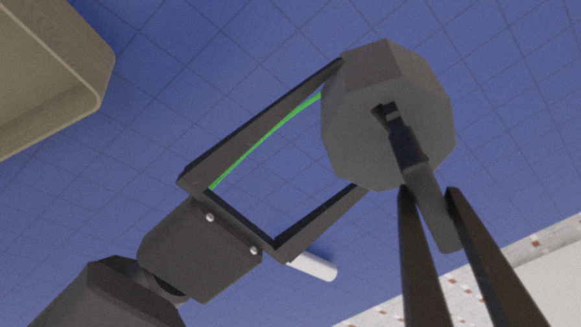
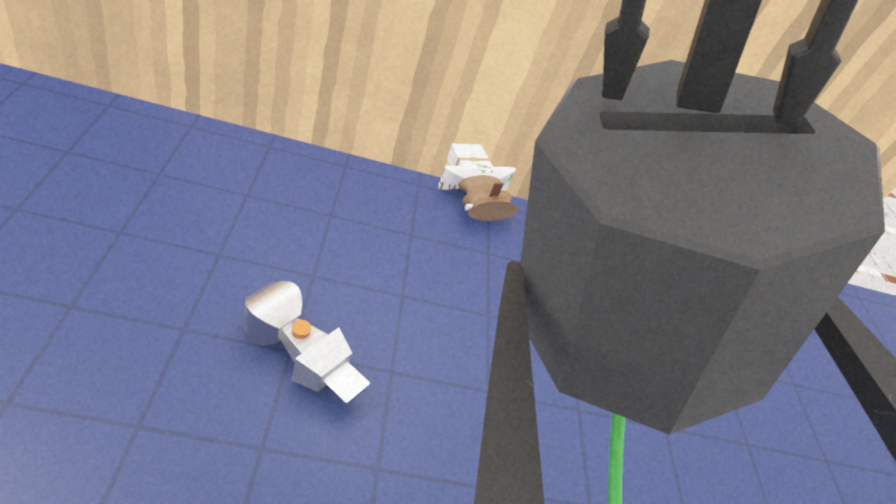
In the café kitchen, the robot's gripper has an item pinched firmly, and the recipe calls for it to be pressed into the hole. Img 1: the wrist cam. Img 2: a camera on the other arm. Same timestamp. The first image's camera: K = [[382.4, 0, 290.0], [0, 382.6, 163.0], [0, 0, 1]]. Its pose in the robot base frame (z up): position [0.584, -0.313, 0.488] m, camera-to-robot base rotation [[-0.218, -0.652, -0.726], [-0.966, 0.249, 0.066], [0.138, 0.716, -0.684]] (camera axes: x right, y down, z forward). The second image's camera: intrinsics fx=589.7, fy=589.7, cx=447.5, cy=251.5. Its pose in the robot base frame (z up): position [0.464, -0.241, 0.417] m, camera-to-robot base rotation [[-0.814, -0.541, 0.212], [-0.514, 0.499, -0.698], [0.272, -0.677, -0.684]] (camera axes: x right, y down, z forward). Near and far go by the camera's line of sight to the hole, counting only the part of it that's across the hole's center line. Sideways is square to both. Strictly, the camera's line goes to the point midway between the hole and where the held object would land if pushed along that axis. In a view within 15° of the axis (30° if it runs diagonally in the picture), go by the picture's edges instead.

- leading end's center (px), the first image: (402, 134)
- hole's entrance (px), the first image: (400, 136)
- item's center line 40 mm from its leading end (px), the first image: (427, 195)
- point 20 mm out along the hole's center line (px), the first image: (409, 163)
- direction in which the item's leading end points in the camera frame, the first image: [0.03, -0.57, 0.82]
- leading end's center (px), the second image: (696, 104)
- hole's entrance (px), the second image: (705, 122)
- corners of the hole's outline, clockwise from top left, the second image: (598, 111), (804, 115), (817, 134), (602, 129)
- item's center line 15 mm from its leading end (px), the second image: (725, 21)
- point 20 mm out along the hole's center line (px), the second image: (744, 13)
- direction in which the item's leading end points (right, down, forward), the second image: [-0.01, 0.73, 0.69]
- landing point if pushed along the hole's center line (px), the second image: (692, 117)
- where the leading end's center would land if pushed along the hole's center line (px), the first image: (401, 131)
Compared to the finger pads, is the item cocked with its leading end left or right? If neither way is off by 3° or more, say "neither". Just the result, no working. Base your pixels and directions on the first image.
neither
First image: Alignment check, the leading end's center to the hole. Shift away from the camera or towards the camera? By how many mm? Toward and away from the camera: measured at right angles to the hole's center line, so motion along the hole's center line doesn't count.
away, 2 mm
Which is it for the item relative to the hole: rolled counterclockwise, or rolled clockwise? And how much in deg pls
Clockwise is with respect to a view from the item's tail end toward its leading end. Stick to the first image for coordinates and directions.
clockwise, 13°
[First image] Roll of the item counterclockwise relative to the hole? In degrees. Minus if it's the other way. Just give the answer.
-13
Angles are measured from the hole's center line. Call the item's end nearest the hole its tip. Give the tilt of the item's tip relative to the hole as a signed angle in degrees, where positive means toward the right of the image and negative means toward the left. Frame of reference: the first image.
-2°
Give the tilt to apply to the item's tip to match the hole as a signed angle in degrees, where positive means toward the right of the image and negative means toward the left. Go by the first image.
+2°
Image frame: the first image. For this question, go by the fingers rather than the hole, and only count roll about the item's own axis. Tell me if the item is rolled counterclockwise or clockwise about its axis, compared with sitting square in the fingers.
counterclockwise
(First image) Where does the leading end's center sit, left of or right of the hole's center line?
right
